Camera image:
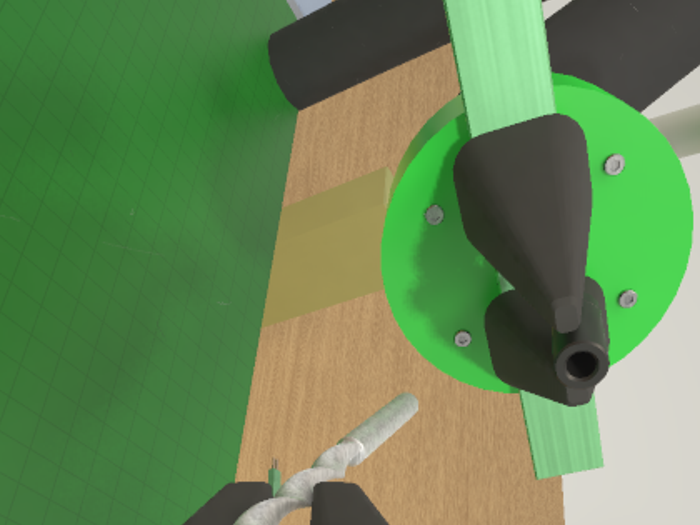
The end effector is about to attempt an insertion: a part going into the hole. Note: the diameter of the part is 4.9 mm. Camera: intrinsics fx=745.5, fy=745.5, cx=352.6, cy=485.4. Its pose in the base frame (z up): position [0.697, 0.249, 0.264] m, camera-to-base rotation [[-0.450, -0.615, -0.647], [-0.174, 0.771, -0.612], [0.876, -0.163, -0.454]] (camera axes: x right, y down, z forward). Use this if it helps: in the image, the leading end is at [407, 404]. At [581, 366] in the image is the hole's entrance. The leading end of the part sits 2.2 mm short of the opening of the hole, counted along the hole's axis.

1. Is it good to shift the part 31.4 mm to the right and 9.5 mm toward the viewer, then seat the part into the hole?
No. Swing the part's rear end 9 degrees to the right and 15 degrees away from the viewer, pivoting on its leading end. Then make that move, and guide it straight in.
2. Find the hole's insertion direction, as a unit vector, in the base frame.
[-0.25, -0.96, -0.10]
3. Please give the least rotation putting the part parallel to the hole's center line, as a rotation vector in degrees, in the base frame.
[2, -2, 17]
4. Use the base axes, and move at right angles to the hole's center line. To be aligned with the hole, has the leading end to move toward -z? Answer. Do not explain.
No
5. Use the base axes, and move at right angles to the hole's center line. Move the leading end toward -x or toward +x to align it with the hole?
-x
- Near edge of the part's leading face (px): [408, 394]
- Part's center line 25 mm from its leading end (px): [365, 438]
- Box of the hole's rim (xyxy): [566, 353, 596, 379]
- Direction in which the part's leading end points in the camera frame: [0.34, -0.32, 0.88]
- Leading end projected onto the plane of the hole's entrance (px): [408, 398]
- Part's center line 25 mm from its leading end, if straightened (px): [386, 476]
